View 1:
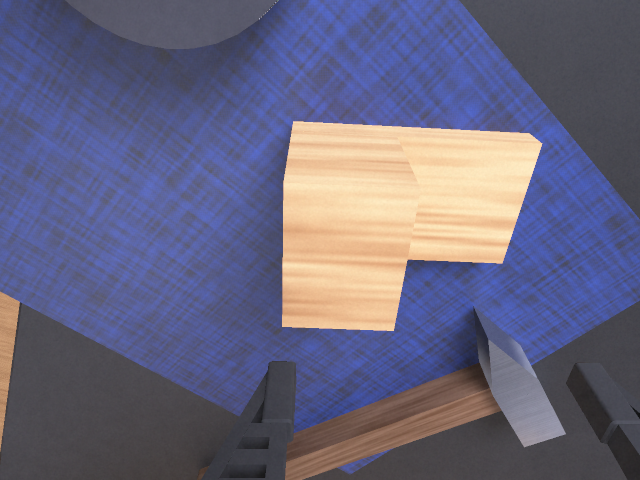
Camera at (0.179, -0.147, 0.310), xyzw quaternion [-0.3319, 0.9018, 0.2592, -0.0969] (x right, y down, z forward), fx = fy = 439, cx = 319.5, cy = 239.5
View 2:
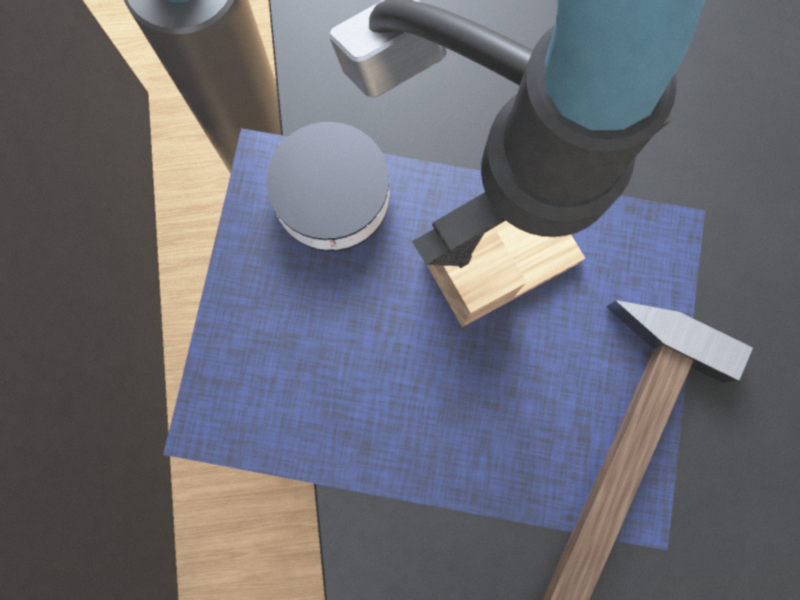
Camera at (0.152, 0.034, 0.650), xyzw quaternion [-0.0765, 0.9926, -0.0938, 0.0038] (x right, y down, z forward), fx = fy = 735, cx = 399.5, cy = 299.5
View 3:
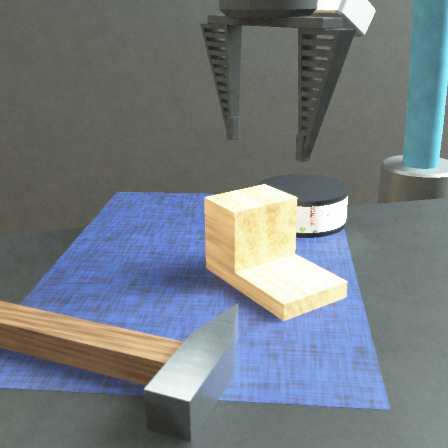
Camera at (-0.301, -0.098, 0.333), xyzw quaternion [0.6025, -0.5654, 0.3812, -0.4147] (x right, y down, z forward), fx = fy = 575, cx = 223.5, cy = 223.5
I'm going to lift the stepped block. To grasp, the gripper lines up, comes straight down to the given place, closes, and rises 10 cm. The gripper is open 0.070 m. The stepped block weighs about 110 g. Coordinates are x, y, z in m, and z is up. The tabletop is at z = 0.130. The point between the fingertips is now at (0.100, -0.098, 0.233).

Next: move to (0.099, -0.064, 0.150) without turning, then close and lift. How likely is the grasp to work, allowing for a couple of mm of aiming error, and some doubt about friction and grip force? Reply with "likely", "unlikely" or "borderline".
borderline
